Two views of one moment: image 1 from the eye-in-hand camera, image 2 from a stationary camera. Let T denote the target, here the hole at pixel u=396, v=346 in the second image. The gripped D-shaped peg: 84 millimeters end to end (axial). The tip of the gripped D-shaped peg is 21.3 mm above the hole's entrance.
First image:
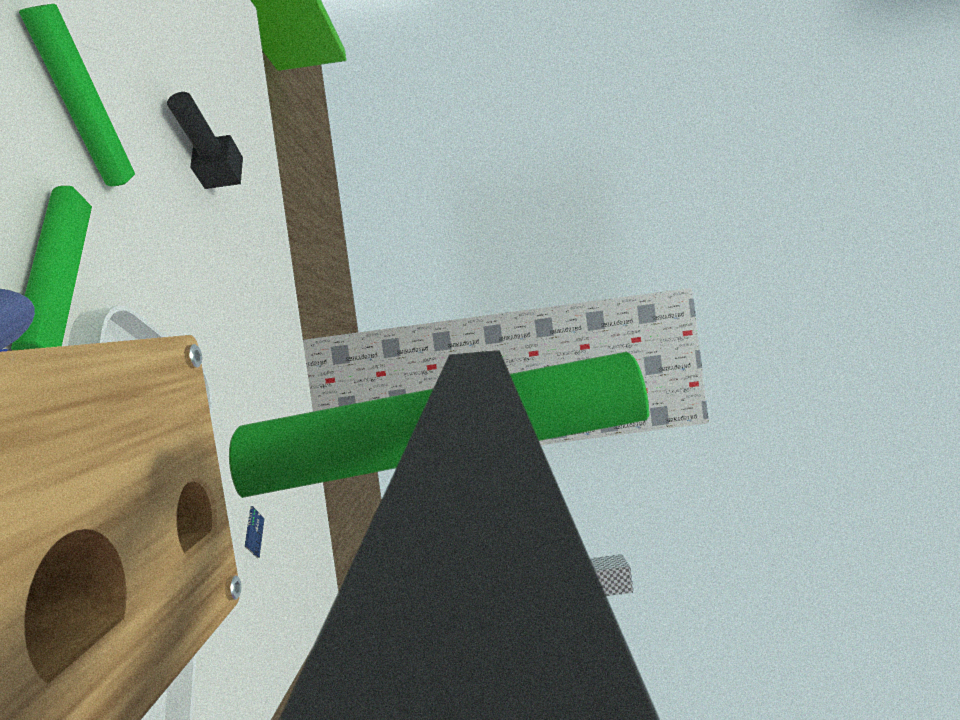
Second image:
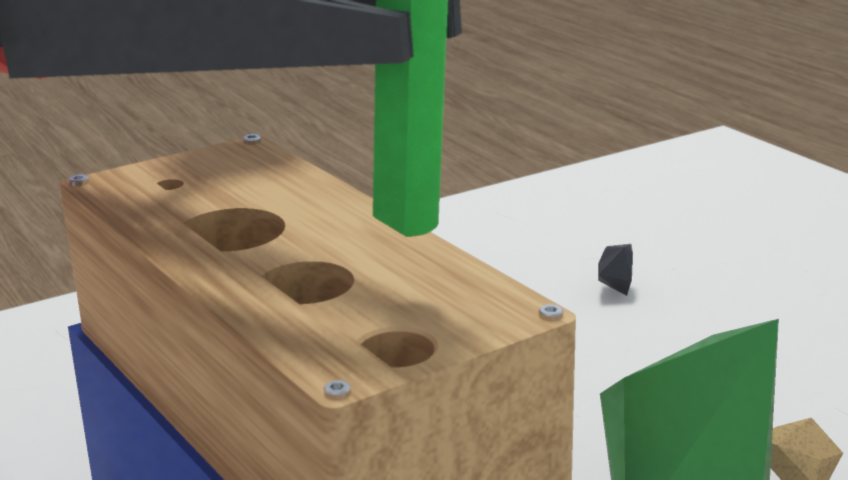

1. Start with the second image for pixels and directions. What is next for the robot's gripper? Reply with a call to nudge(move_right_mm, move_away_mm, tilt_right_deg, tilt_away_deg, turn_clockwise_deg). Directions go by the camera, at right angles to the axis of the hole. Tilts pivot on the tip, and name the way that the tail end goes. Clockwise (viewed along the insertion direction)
nudge(-3.2, -23.6, -3, -1, 1)
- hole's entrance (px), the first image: (198, 519)
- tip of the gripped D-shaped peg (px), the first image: (245, 465)
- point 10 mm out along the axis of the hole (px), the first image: (238, 514)
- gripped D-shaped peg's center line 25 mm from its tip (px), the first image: (361, 443)
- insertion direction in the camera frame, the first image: [-0.99, 0.13, 0.02]
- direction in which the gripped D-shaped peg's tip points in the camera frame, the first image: [-0.98, 0.19, 0.00]
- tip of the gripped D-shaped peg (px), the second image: (404, 224)
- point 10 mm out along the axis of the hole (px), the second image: (394, 309)
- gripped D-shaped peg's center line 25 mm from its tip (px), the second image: (407, 128)
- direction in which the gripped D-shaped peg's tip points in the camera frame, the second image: [-0.03, 0.92, 0.40]
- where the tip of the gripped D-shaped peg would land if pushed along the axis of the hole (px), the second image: (407, 300)
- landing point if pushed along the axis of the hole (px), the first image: (145, 478)
